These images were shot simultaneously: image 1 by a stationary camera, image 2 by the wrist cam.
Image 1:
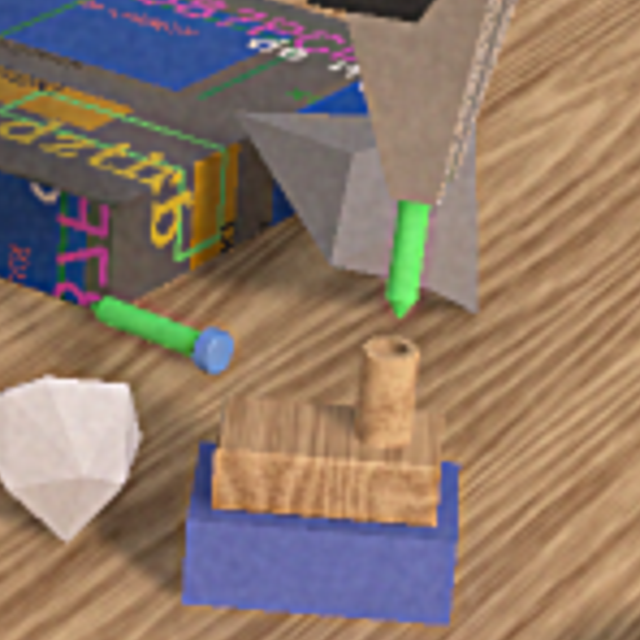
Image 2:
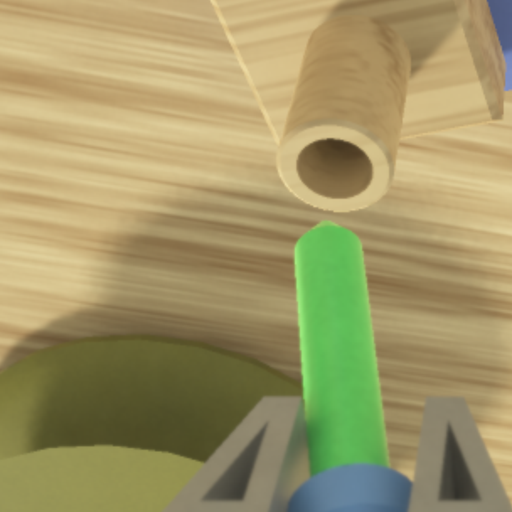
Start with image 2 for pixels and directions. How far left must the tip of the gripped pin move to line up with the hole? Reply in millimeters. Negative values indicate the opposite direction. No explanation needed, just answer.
0.2

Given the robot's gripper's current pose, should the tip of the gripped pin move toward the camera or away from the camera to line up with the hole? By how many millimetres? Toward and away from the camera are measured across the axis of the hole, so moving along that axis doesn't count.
Toward, 1.0 mm

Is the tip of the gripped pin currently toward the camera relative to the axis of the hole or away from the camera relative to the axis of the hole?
Away

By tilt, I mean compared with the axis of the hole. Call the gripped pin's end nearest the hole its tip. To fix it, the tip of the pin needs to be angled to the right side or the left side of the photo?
It needs to be angled to the right side.

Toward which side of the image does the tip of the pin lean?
Left
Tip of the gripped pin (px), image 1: [398, 316]
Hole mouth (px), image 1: [390, 347]
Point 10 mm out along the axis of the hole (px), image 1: [394, 295]
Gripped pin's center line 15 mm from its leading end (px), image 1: [410, 231]
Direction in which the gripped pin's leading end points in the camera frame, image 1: [-0.14, 0.94, 0.30]
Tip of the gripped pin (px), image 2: [325, 225]
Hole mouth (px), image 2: [334, 169]
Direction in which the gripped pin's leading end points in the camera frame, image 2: [-0.20, -0.65, 0.74]
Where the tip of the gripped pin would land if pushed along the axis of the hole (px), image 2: [335, 178]
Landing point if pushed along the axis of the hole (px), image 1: [395, 348]

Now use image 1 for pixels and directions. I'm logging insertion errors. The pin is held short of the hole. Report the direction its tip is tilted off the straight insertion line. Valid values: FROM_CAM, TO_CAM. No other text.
TO_CAM

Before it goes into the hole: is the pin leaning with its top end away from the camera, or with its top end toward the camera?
away
